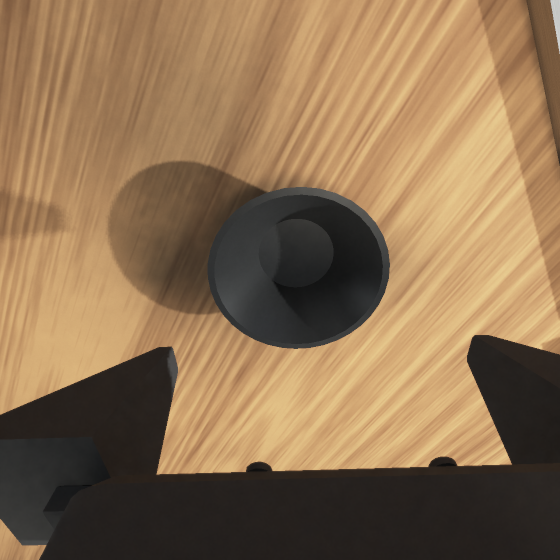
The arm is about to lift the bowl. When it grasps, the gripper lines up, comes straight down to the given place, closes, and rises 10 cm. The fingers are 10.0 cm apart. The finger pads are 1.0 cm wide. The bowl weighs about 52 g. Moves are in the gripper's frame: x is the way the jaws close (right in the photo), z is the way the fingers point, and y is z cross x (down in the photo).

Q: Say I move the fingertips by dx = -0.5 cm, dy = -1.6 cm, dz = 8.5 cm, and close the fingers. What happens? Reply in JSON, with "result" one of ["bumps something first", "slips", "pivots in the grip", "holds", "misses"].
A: {"result": "holds"}

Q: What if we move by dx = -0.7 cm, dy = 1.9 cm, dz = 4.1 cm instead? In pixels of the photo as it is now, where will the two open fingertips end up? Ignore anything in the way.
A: (191, 329) and (402, 321)

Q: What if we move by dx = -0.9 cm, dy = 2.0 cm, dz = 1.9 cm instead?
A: (176, 364) and (415, 355)

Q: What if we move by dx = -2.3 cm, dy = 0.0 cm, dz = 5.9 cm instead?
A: (161, 279) and (362, 270)

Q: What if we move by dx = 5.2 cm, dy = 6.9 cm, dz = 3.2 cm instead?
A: (317, 414) and (513, 408)

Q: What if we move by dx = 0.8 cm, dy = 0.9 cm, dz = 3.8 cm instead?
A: (219, 315) and (441, 306)

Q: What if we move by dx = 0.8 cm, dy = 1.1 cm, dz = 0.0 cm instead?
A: (204, 381) and (486, 371)
